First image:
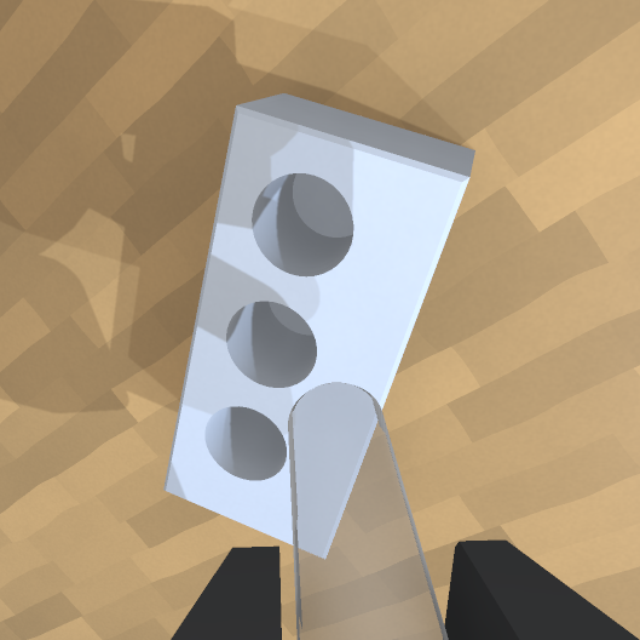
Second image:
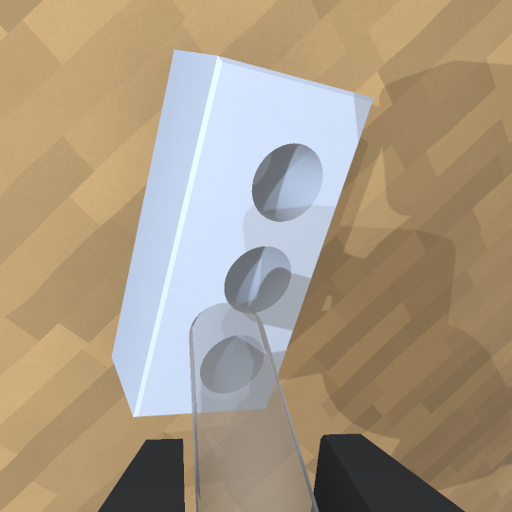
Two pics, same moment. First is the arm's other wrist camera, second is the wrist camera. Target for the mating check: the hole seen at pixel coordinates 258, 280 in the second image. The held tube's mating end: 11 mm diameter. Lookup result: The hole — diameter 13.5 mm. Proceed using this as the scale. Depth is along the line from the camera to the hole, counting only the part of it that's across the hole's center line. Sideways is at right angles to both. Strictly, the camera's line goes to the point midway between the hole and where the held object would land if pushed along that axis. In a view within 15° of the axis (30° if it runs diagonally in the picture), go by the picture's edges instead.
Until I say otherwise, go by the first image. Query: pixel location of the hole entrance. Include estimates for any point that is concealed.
[270, 345]
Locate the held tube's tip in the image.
[335, 419]
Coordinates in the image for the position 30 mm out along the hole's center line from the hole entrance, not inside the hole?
[173, 477]
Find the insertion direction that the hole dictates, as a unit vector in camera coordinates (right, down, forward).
[0.30, -0.39, 0.87]
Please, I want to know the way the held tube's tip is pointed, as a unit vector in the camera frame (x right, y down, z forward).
[-0.02, -0.42, 0.91]
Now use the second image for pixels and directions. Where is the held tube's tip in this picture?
[226, 332]
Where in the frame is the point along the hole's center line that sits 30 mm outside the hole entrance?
[366, 385]
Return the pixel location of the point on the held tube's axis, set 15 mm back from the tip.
[237, 402]
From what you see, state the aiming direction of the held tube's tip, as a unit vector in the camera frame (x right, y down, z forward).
[-0.02, -0.42, 0.91]
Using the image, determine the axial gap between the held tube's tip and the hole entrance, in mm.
14.0
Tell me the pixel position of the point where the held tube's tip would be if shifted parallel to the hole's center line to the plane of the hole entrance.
[192, 288]
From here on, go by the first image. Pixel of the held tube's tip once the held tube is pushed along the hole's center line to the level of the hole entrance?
[358, 364]
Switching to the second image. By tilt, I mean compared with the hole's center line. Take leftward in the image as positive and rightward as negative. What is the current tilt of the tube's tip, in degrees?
-14°
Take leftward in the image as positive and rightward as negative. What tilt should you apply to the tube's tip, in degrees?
14°
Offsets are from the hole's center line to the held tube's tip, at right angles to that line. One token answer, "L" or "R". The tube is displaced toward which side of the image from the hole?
L
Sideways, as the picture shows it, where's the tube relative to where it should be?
Too far left
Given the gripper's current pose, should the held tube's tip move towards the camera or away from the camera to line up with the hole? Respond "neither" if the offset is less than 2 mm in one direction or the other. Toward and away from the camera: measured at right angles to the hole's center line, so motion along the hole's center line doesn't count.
away
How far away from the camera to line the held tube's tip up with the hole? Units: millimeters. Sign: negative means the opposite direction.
8.4
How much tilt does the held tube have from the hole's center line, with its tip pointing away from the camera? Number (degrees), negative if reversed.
12
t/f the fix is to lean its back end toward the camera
false
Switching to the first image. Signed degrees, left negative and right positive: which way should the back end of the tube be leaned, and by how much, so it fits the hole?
-17°
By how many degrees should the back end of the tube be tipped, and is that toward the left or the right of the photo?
17°, toward the left.
